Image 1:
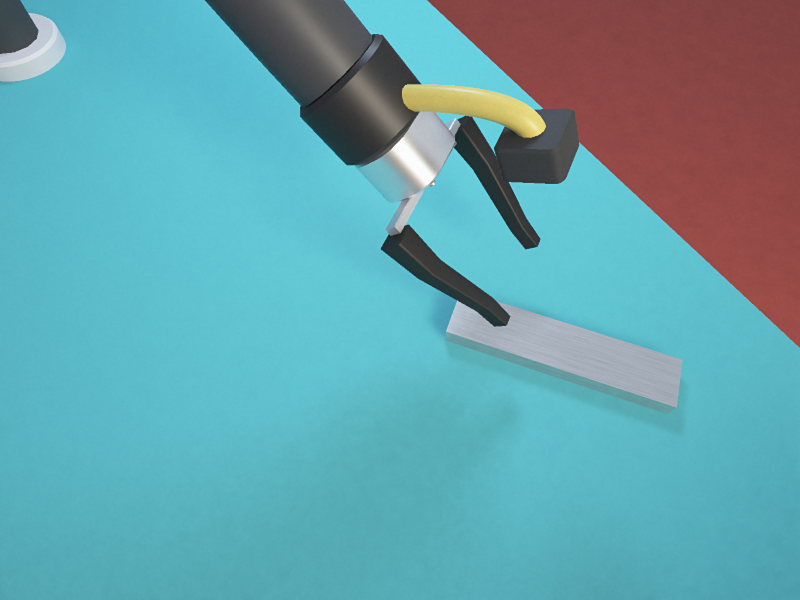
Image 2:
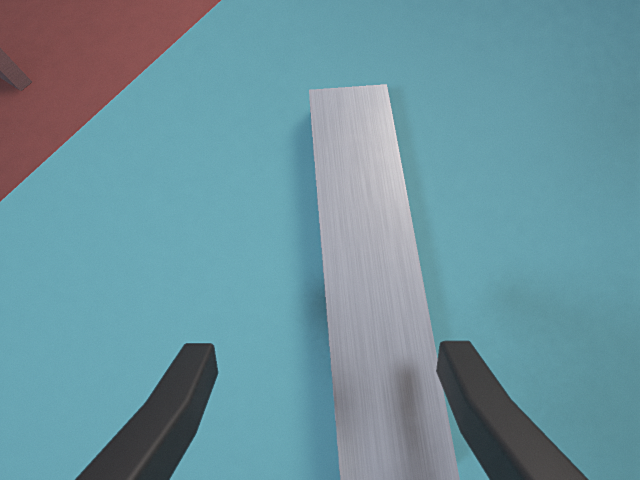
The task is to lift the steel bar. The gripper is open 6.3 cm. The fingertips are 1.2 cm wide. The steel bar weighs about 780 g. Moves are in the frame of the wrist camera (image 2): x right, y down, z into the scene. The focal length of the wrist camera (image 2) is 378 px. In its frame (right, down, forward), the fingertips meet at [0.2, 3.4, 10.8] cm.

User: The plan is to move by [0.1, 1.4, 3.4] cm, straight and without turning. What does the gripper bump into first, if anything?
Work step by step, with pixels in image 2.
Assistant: Path of the gripper's tip: [326, 358] to [326, 367]
Height above the table: 4.8 cm to 1.2 cm
After 2.9 cm, a finger hits the steel bar at [435, 378].
Answer: The steel bar

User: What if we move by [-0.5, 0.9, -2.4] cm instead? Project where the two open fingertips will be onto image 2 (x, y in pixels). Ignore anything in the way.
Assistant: [164, 436] and [449, 434]

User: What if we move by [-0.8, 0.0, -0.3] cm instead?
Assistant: [183, 363] and [411, 361]

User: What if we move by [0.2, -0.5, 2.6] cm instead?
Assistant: [243, 322] and [420, 320]

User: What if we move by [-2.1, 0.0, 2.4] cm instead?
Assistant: [174, 337] and [354, 335]
